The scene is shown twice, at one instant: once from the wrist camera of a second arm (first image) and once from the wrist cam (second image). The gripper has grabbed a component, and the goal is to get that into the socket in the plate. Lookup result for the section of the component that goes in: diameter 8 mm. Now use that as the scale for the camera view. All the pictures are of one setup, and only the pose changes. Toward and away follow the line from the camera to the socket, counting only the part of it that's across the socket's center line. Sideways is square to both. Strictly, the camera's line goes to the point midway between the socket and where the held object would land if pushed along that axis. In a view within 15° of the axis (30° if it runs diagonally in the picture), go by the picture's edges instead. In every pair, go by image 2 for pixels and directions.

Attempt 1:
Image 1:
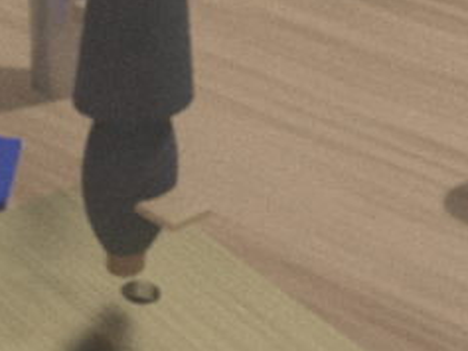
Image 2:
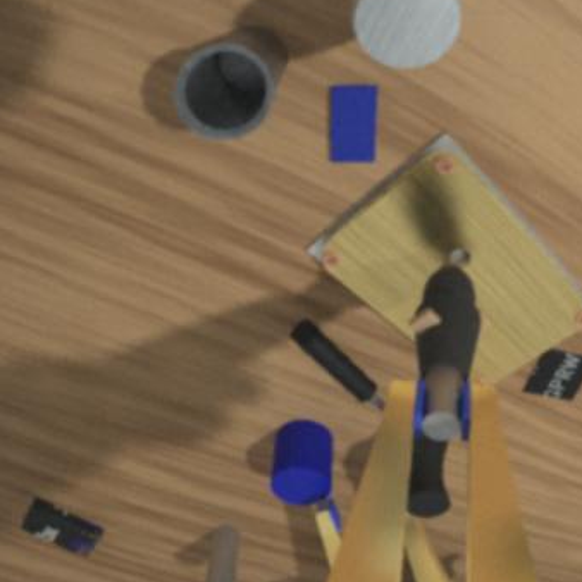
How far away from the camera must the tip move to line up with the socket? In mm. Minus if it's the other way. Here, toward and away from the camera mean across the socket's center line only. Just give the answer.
-0.3

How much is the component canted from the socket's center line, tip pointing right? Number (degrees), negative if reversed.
+6

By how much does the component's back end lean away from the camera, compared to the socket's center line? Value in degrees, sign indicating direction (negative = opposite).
-5

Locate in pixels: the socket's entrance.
(460, 258)

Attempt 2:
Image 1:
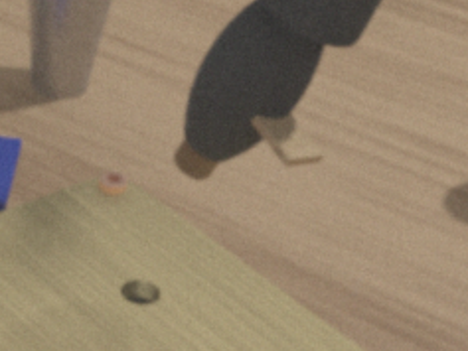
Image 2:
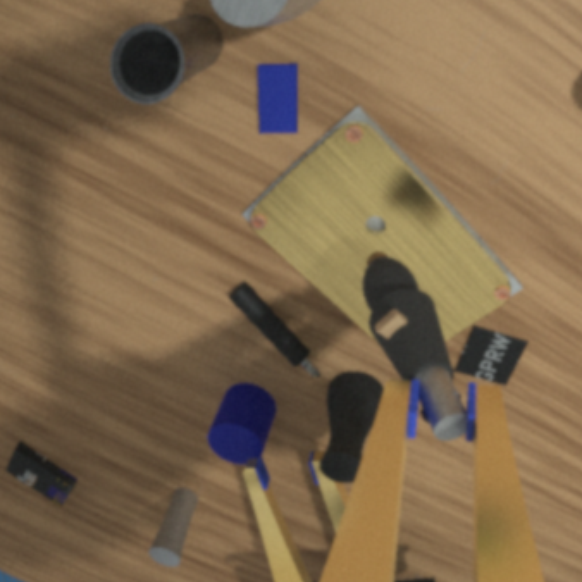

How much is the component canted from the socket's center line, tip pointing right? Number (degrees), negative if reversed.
-21

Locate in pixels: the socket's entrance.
(375, 225)

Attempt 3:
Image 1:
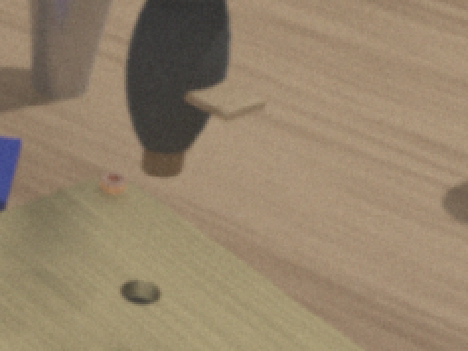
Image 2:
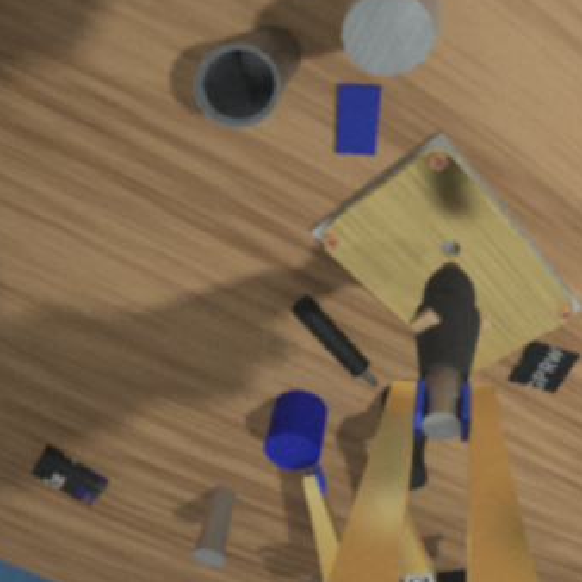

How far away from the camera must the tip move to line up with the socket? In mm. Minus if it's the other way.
+5.6

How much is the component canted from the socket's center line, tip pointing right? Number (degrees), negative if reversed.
+2

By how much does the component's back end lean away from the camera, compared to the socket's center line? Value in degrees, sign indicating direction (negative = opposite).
-4

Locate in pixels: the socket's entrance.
(450, 249)

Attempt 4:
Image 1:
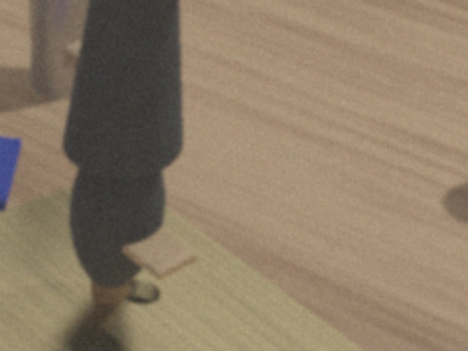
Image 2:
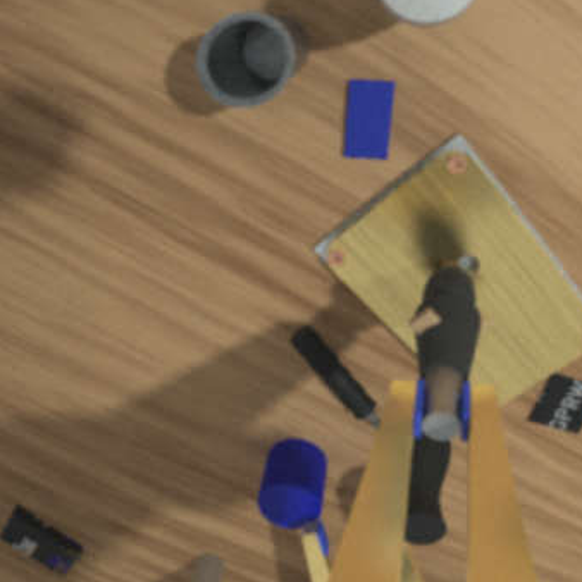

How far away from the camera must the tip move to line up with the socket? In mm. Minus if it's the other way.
-0.6

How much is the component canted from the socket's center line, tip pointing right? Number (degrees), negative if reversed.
+6

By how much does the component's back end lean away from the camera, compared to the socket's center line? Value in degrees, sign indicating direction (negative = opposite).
+4

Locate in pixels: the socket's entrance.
(468, 265)

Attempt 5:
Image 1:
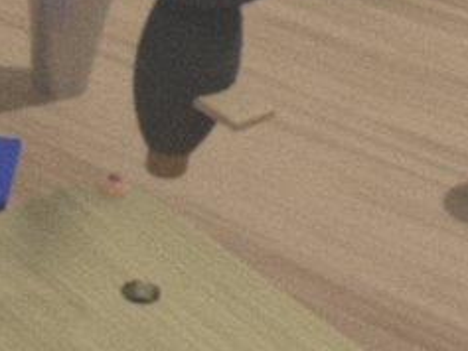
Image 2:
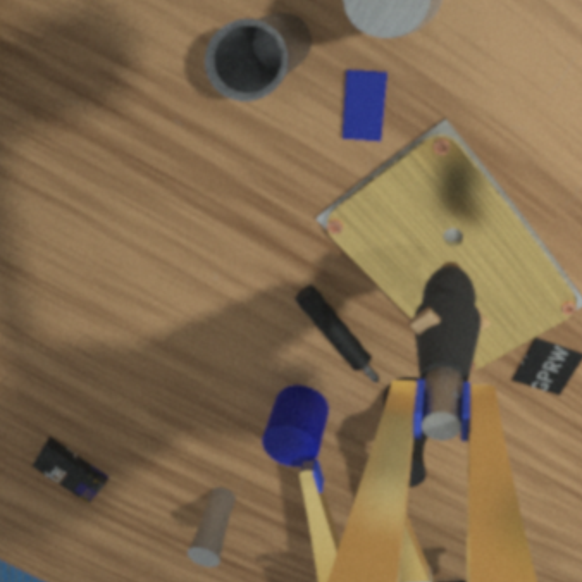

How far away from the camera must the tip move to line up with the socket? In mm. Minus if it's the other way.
0.0

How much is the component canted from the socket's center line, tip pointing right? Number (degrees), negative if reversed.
0

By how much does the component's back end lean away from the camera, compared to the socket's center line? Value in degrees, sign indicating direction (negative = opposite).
0

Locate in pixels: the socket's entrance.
(453, 237)
